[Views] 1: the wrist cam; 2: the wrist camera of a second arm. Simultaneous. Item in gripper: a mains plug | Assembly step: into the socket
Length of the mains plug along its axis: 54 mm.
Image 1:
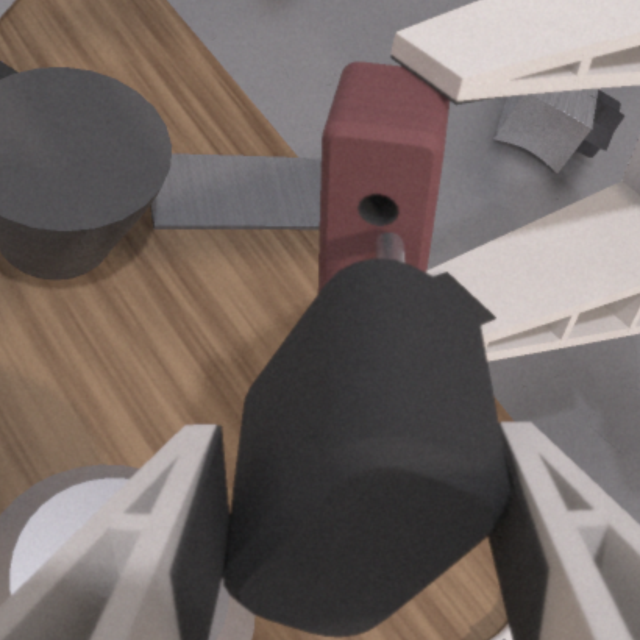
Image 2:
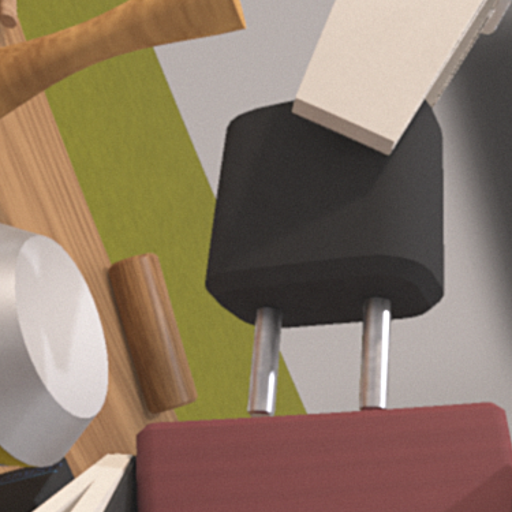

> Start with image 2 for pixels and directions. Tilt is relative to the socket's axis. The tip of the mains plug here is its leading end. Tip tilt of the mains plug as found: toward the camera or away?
As found, the tip is tilted 7° away from the camera.
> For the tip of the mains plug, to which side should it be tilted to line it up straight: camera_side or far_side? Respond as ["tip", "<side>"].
["tip", "camera_side"]
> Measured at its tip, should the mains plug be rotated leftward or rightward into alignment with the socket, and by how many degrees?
Rightward, 10°
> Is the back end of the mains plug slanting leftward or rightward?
It slants rightward.
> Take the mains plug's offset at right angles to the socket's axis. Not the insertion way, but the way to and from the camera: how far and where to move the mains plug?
1.6 mm closer to the camera
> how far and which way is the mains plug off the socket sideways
4.1 mm left
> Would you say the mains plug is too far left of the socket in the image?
Yes
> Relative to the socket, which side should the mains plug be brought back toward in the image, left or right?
Right
